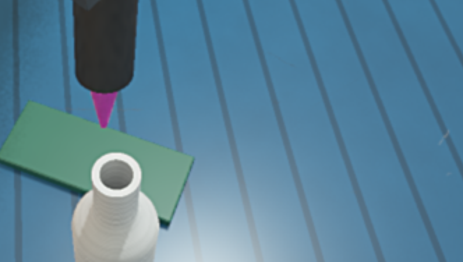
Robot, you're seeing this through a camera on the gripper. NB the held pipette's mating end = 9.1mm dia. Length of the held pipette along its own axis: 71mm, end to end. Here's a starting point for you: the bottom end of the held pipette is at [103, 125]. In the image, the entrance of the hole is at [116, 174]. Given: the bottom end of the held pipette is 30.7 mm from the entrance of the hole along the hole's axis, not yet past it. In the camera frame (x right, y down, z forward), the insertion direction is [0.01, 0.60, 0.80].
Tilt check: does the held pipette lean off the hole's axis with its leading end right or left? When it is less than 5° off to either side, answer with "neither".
neither

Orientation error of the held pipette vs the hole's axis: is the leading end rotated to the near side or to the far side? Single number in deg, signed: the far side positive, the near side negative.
-6

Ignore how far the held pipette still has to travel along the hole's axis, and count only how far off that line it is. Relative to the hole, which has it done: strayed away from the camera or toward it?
toward
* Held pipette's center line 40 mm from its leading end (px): [105, 13]
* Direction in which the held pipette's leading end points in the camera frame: [0.00, 0.68, 0.73]
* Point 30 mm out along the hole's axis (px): [117, 121]
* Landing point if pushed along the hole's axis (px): [104, 180]
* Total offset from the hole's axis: 4.2 mm
